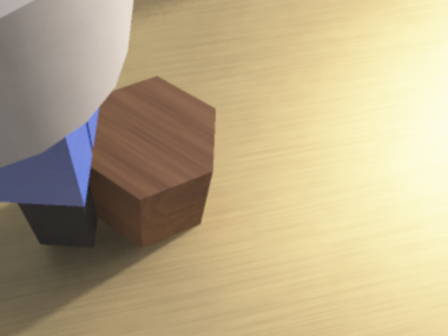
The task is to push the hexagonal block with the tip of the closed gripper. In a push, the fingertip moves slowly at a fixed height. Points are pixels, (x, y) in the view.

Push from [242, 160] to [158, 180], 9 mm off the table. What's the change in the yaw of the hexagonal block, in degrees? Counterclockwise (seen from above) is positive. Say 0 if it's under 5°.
0
